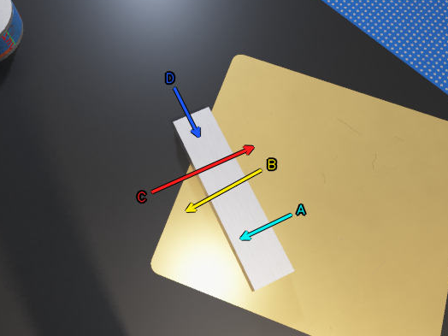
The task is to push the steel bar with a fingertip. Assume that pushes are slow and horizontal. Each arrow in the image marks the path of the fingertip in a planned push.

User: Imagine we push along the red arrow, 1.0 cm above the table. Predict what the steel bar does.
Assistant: It slides, and turns clockwise by about 45° (seen from above).

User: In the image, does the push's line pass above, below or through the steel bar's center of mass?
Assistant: Above it

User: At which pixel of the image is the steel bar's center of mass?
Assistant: [229, 194]

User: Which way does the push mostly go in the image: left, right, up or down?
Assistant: right

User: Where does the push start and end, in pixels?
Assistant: From [152, 191] to [252, 147]
